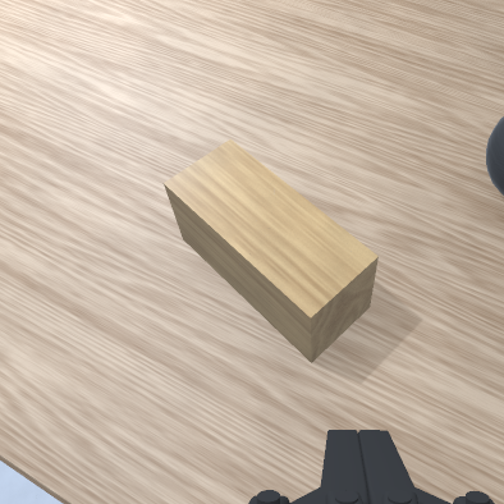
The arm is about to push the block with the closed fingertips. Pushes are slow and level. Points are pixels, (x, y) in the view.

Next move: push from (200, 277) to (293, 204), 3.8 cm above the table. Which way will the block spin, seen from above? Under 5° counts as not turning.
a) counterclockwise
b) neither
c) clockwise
c
